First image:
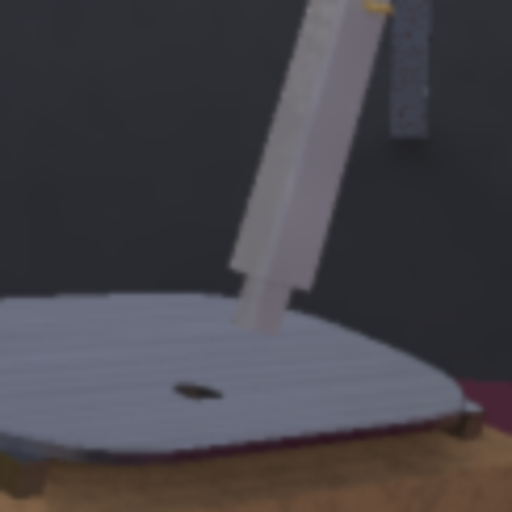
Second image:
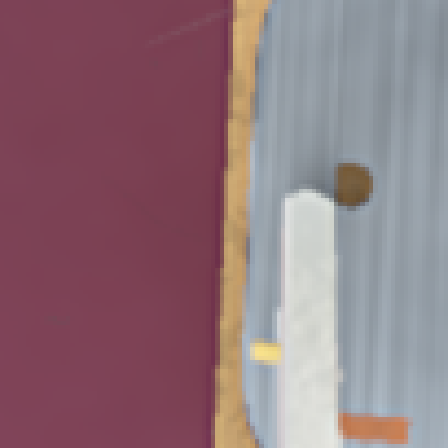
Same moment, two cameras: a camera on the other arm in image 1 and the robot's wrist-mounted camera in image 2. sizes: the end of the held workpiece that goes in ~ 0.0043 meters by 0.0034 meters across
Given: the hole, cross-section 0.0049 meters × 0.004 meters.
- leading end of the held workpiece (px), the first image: (255, 330)
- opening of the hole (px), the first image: (199, 392)
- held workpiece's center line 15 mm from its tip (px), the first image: (300, 171)
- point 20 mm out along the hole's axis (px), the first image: (239, 185)
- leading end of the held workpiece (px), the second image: (306, 209)
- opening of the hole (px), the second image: (350, 185)
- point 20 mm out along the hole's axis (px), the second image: (345, 226)
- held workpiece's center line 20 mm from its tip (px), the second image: (307, 296)
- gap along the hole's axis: 7.4 mm
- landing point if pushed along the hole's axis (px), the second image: (310, 195)
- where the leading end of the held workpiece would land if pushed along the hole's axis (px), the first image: (240, 407)
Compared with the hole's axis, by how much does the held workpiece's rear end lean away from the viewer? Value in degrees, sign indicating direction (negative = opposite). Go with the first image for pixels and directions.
10
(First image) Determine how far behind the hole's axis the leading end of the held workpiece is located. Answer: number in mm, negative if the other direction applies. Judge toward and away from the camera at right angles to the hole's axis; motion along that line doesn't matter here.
-1.9
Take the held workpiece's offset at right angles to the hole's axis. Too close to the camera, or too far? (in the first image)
Too close.
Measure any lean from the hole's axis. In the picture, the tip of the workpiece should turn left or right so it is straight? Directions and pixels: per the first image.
right
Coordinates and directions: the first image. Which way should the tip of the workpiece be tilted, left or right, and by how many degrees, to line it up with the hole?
Right, 5 degrees
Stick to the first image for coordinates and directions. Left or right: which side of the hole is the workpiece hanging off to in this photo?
right
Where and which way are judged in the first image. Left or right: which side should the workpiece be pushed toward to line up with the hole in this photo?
left
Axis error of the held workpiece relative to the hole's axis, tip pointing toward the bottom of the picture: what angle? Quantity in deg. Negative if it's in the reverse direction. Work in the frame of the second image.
-11
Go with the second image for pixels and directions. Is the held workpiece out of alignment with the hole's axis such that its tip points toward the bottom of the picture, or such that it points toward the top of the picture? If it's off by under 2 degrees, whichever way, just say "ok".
up
